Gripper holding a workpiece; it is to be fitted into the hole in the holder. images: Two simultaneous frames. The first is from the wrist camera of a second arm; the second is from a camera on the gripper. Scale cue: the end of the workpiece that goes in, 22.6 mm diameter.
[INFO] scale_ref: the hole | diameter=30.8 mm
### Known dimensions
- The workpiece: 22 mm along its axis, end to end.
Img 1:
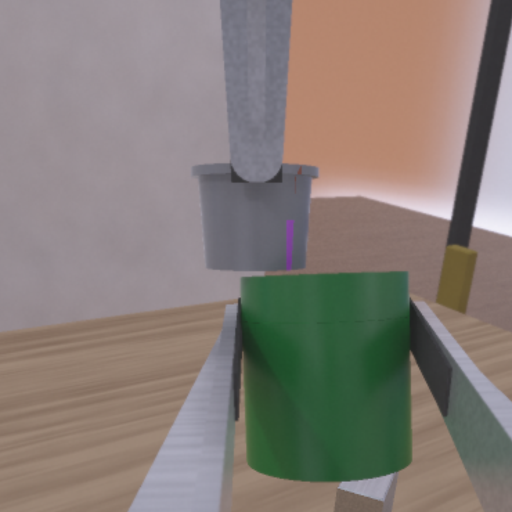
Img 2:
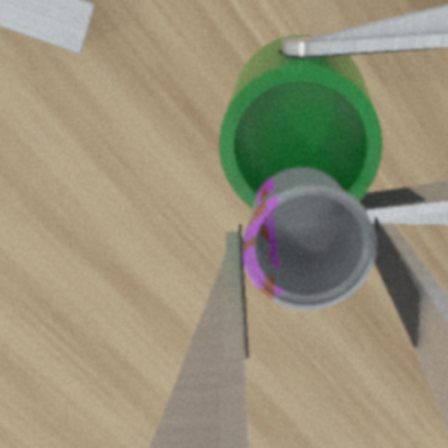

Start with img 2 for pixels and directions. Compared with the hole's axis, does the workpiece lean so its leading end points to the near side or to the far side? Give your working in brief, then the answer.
If it were straight, the workpiece would be seen about 22° from end-on
It's seen about 21° from end-on
Its rear end leans 22 - 21 = 1° to the near side, so its leading end points to the far side
Answer: Far side
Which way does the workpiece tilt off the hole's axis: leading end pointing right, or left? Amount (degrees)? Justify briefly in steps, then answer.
Leading end at (300, 214)
20 mm back along its center line: (309, 247)
If it were straight, that would be at (300, 250)
The difference has a component of 9.2 px right
At about 4.74 px/mm, that's 9.2 / 4.74 = 1.9 mm
Its rear end leans asin(1.9 / 20) = 5° that way, so its leading end points left
Answer: Left, 5°
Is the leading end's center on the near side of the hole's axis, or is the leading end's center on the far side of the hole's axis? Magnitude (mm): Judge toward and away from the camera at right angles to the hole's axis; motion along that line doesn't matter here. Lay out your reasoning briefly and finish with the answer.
Img 2: leading end at (300, 214), hole at (300, 148)
Img 1: leading end at (255, 267), hole at (323, 274)
Let g be the gap along the axis, d the offset away from img 2's camera, and s the offset to the right in img 2
s ≈ -0.1 mm
In img 2 it looks 15.3 mm out along the axis: 0.29 g + 0.96 d = 15.3
In img 1 it looks 2.2 mm out along the axis: 1.0 g + 0.01 s = 2.2
Solving: g = 2.2 mm, d = 15.3 mm
Answer: Far side, 15.3 mm
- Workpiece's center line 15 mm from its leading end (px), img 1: (255, 199)
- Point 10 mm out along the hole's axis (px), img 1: (322, 230)
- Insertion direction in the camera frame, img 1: [0.03, 1.00, 0.07]
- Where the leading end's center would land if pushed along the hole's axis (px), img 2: (300, 210)
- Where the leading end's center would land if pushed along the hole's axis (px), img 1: (255, 276)
